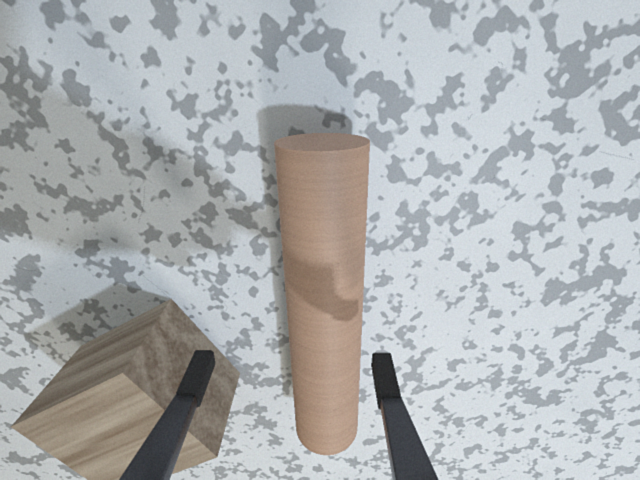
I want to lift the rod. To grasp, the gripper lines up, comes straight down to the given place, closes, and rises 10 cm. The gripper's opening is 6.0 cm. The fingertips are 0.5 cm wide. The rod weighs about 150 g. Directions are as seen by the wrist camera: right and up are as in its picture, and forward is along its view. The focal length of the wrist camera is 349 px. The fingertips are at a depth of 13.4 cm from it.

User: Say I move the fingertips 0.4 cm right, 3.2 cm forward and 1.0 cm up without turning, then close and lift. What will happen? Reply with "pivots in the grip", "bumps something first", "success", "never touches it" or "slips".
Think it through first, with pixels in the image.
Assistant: Open fingertips: (244, 313) and (370, 315)
Their height above the table: 2.1 cm
Way in: clear.
The fingers overlap it by 1.5 cm from their tips.
Width at the pads: 3.5 cm
Once gripped, the pads press on it about 10° from head-on.
Weight: about 150 g
Center of mass: (324, 313), 0.2 cm horizontally from the middle of where it's gripped
The pads can hold that.
Answer: success
